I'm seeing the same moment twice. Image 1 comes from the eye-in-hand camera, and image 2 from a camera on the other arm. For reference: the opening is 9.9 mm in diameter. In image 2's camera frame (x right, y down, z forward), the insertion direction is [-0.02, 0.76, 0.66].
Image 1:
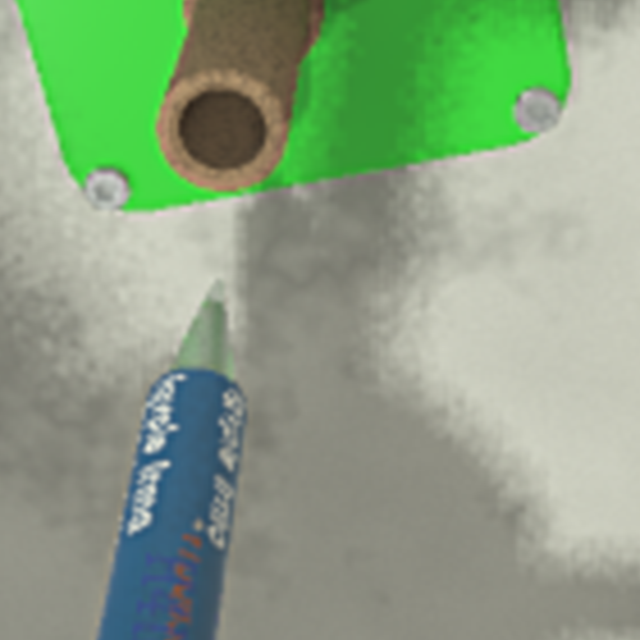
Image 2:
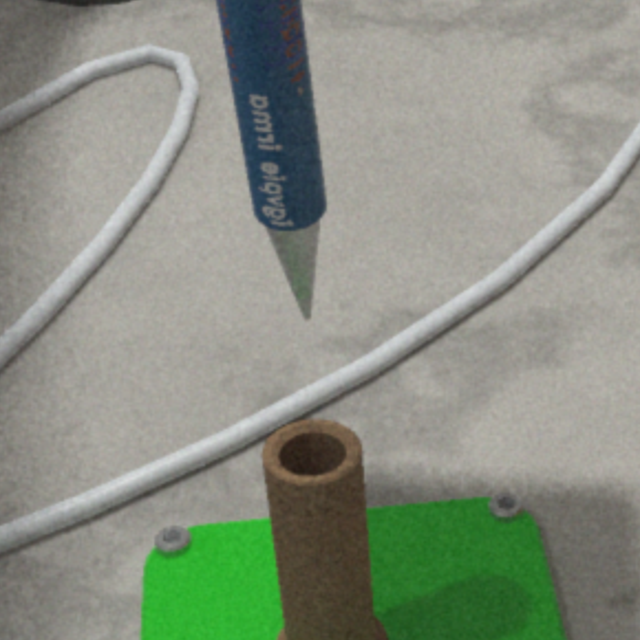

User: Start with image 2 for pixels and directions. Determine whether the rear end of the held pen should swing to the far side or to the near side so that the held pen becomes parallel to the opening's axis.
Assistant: Far side

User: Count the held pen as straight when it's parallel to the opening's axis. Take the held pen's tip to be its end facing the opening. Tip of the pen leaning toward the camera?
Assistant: No

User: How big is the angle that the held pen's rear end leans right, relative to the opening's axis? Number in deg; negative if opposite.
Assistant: -2

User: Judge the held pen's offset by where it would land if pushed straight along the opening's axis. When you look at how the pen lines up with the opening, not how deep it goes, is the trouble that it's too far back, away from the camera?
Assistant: No
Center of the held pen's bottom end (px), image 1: [218, 282]
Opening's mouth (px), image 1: [221, 133]
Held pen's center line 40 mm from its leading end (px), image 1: [168, 575]
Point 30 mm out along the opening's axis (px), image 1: [191, 250]
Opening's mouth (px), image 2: [311, 449]
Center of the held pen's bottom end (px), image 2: [307, 317]
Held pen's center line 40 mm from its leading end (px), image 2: [268, 63]
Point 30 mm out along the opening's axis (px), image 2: [294, 280]
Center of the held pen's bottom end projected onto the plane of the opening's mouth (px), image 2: [322, 471]
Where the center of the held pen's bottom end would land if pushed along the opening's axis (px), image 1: [242, 172]

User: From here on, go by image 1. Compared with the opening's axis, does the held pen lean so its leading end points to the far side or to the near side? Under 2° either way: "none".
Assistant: Near side

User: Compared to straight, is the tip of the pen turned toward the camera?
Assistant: Yes
